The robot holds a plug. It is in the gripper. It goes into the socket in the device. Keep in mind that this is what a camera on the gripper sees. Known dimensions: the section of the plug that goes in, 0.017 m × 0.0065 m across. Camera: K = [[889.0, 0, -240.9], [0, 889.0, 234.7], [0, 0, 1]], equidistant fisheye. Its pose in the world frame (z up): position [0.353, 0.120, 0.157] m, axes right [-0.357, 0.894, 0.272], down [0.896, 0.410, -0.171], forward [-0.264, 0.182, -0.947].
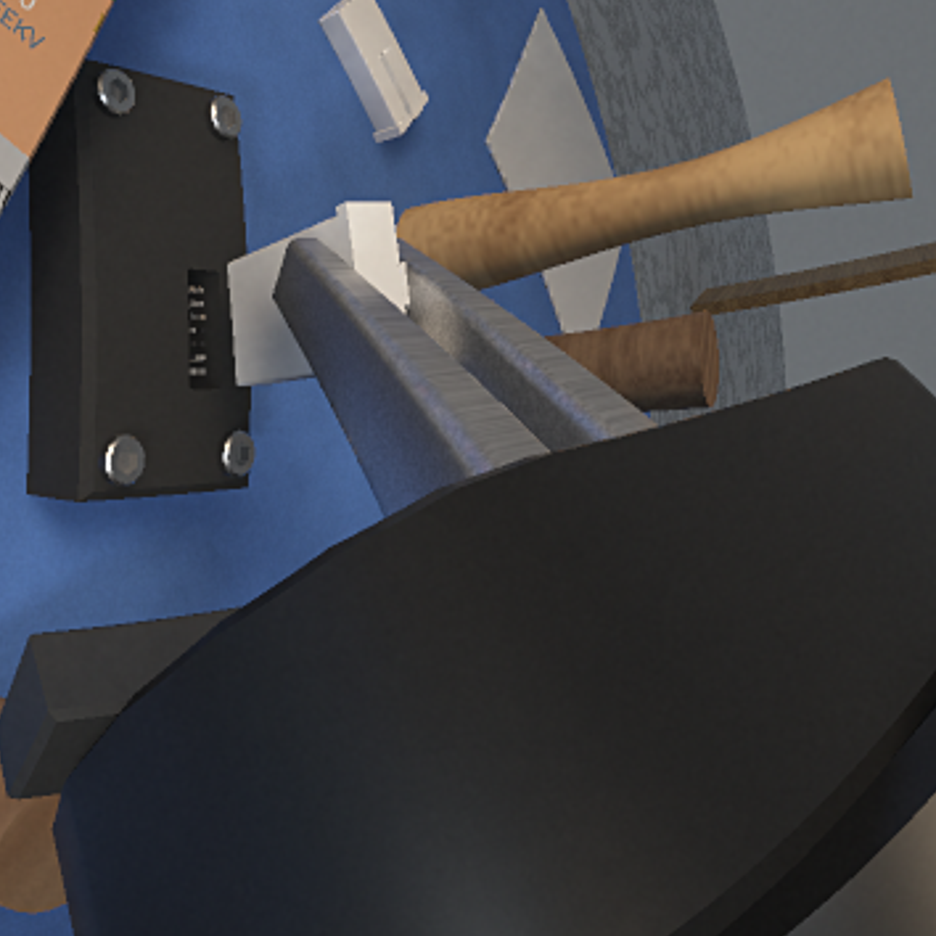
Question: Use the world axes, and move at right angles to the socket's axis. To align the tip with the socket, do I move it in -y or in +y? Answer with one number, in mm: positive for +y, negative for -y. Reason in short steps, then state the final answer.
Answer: Move down in the image ≈ 0.0 mm, along [0.90, 0.44, 0.00]
Move away from the camera ≈ -0.1 mm, along [-0.44, 0.90, 0.00]
y: 0.0 × 0.44 + -0.1 × 0.9 = -0.1 mm
Final answer: -0.1
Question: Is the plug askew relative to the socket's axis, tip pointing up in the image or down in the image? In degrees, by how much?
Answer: down, 4°
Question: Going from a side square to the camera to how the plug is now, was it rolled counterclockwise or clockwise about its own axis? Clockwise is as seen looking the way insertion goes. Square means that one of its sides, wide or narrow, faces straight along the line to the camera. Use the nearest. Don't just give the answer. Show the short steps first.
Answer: Across its tip, its midline runs from [245, 262] to [255, 385]
Square to the camera, that would run from [235, 263] to [264, 383]
So it's rolled about 11° clockwise
Final answer: clockwise
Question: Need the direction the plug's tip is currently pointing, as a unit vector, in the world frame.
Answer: [-0.05, 0.27, -0.96]
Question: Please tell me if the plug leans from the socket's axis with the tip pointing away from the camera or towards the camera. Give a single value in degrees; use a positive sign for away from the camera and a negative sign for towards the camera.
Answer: +16
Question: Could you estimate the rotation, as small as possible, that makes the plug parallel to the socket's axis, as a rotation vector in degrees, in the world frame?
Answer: [-16, -3, 0]
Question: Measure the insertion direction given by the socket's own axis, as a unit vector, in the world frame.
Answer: [0.00, 0.00, -1.00]
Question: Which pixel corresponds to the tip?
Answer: [250, 323]
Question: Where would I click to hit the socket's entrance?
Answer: [205, 329]
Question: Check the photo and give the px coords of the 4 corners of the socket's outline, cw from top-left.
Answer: [186, 268], [219, 271], [221, 389], [188, 389]
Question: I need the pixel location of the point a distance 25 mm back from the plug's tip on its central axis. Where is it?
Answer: [358, 292]
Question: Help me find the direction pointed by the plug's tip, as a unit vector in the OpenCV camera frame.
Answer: [0.00, 0.23, 0.97]
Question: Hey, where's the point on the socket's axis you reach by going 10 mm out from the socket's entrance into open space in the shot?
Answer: [253, 322]
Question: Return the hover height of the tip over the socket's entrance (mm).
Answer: 9.4 mm
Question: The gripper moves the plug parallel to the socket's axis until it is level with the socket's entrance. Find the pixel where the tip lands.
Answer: [205, 329]
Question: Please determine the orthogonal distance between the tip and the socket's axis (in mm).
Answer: 0.1 mm
